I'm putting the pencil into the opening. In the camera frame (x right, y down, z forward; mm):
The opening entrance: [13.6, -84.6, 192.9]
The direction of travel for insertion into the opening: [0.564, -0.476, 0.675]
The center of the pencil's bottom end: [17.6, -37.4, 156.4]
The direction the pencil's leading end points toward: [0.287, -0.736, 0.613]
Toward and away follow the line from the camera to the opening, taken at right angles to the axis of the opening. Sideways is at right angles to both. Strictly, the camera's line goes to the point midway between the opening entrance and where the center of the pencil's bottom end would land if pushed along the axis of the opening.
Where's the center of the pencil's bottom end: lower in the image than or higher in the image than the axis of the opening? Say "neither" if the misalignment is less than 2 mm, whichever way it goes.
Lower

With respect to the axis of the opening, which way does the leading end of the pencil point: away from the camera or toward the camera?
Away

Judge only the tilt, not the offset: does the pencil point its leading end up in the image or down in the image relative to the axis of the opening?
Up

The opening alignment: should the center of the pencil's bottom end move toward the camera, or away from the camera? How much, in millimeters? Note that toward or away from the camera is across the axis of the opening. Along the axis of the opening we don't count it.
Away, 21.9 mm
